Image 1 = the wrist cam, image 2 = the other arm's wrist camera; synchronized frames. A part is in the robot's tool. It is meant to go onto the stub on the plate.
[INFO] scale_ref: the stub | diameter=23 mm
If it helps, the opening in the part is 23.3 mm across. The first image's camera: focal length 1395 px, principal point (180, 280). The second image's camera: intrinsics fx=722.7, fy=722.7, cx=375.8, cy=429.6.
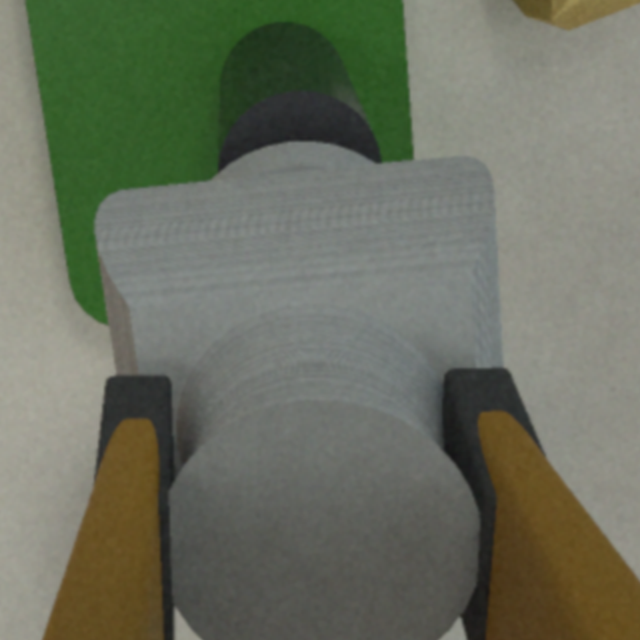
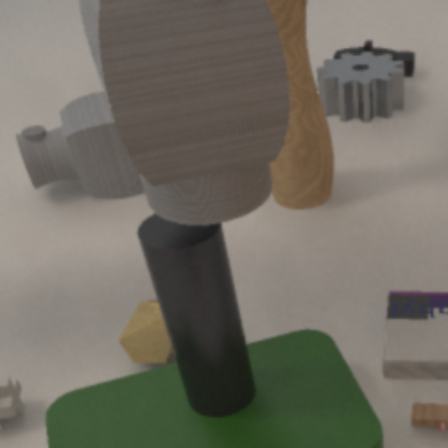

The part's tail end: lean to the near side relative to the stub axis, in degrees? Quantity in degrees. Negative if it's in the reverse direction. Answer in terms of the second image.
+2

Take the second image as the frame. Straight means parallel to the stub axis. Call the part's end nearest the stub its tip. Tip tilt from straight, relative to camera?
2° away from the camera.
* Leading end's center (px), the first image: (301, 261)
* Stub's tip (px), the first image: (299, 171)
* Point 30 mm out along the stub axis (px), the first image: (311, 235)
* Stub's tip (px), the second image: (179, 226)
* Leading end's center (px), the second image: (210, 191)
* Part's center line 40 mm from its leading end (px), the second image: (177, 32)
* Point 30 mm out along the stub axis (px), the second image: (151, 117)
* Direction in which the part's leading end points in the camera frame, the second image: [0.02, 0.67, 0.74]
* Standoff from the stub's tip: 8.7 mm
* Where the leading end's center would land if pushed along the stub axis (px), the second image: (216, 220)
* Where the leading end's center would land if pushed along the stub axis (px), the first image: (298, 242)

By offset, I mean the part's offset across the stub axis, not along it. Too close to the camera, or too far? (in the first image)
Too far.

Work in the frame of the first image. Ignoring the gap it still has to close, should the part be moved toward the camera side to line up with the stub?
Yes
